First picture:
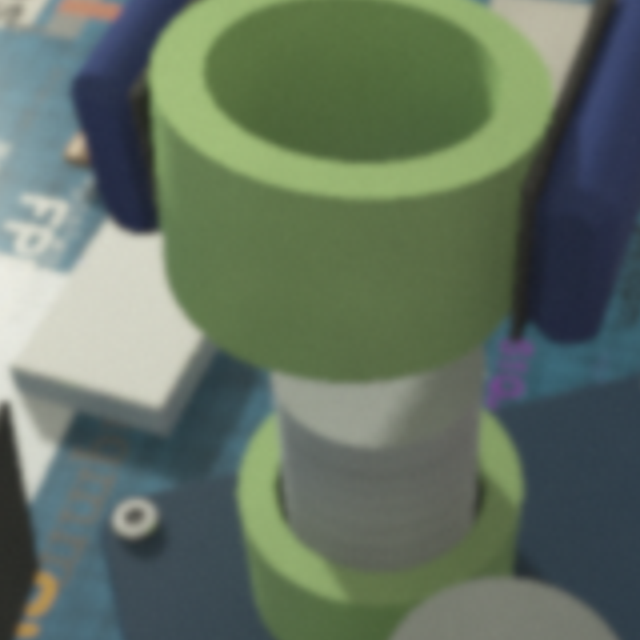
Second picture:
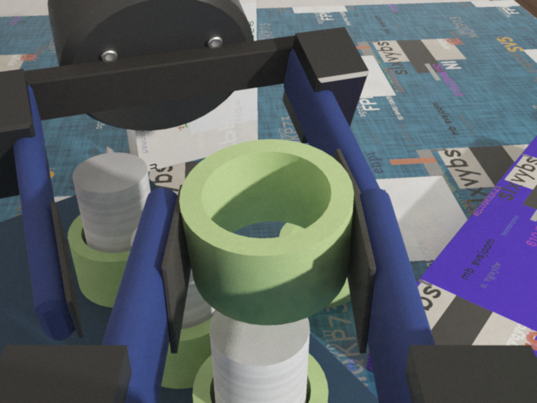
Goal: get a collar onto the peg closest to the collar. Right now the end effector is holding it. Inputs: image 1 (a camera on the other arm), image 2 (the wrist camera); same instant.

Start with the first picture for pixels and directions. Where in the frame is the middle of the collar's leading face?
[342, 259]

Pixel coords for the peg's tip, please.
[378, 360]

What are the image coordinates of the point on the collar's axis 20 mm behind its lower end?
[352, 91]

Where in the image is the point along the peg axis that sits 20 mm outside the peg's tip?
[376, 235]

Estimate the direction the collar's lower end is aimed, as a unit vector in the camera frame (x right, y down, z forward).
[-0.08, 0.67, 0.74]

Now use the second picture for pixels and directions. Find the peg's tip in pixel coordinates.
[259, 326]

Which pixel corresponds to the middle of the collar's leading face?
[270, 262]

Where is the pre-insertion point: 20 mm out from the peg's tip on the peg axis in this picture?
[259, 265]

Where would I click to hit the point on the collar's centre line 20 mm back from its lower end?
[266, 198]

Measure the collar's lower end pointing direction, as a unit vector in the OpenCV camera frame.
[0.04, 0.74, 0.68]

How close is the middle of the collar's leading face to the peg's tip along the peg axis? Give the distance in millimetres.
18.4 mm

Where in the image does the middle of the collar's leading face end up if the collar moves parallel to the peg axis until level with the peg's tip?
[270, 317]

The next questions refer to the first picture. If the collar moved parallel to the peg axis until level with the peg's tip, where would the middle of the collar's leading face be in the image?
[348, 373]

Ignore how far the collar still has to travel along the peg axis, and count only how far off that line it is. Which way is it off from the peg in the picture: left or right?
Left

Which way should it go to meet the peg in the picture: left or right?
Right

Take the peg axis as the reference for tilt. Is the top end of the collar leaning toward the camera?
No

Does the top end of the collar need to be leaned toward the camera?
Yes

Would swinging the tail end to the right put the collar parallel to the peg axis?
No

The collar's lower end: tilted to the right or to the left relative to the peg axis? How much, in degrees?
Left, 5°

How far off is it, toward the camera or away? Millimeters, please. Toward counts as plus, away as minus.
+1.8 mm

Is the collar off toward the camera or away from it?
toward

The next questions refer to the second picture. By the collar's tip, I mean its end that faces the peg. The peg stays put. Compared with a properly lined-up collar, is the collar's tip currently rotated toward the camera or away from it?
The tip is rotated 7° away from the camera.

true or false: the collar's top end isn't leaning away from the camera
true
